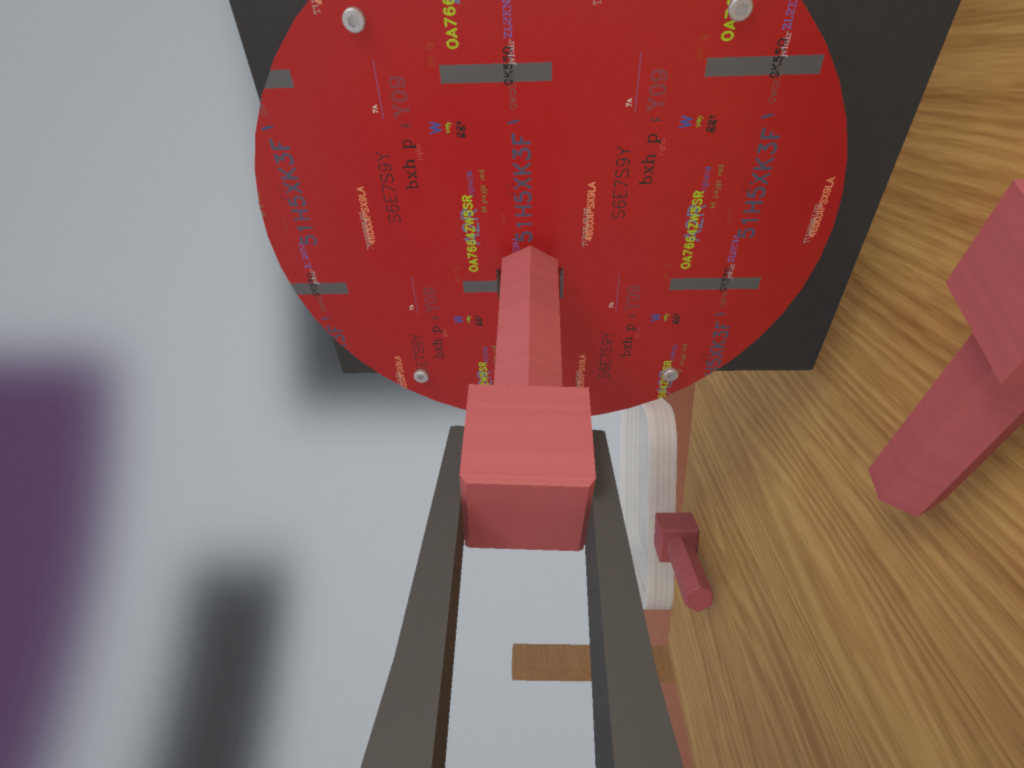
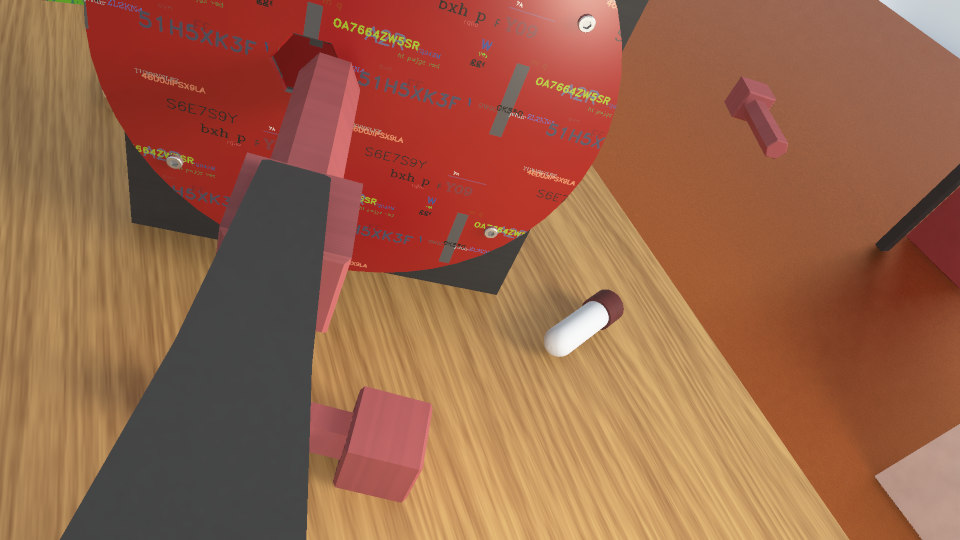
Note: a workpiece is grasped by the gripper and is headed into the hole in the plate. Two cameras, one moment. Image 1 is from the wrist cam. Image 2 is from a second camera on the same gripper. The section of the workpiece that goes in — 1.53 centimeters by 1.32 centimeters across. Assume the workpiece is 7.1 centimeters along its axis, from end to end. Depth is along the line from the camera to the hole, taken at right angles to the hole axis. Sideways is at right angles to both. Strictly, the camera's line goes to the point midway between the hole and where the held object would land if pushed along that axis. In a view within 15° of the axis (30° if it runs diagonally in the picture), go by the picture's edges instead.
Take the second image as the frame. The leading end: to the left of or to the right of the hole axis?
Right
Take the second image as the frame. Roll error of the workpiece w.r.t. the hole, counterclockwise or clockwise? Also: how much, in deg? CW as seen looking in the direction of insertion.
Clockwise, 2.8 degrees
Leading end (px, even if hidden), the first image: (529, 270)
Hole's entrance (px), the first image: (530, 284)
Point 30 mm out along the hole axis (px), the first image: (528, 367)
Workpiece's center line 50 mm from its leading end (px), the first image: (527, 426)
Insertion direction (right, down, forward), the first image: [0.03, -0.71, 0.70]
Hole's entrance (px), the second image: (307, 68)
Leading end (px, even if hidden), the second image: (330, 79)
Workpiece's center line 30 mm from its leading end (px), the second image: (312, 150)
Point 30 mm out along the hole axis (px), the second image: (286, 137)
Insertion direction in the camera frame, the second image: [-0.03, -0.72, 0.69]
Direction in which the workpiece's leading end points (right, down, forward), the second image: [-0.03, -0.72, 0.69]
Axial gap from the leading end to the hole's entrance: 2.4 mm
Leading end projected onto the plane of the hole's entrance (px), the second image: (331, 74)
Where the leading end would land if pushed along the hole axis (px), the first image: (529, 265)
